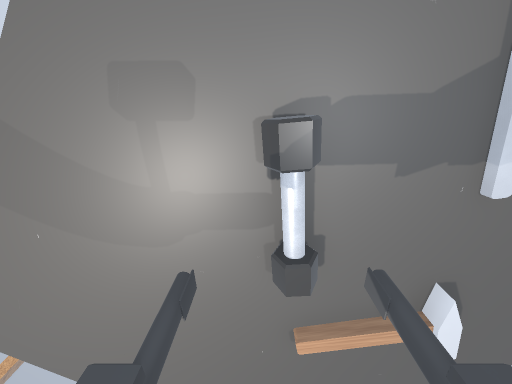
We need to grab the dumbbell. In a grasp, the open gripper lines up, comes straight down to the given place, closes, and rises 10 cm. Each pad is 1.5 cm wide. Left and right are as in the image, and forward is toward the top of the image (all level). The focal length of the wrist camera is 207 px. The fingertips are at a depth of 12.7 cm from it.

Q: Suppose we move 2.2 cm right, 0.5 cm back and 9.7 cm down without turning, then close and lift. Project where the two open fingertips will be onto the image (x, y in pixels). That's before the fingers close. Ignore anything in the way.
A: (242, 213) and (341, 211)

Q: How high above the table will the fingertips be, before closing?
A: 2.2 cm

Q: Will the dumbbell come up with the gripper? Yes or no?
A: Yes

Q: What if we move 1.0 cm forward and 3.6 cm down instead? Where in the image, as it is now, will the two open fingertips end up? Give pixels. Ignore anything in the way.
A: (207, 233) and (345, 230)

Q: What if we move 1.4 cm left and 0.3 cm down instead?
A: (174, 274) and (339, 272)

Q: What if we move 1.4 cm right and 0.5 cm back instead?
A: (218, 284) and (386, 283)

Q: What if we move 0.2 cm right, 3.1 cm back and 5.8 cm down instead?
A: (218, 257) and (331, 255)

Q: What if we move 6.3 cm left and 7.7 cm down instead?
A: (152, 217) and (260, 215)

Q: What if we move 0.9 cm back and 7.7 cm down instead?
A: (218, 226) and (326, 224)

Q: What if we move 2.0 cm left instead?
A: (163, 278) and (332, 276)

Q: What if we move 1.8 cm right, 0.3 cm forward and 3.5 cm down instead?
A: (230, 241) and (368, 239)
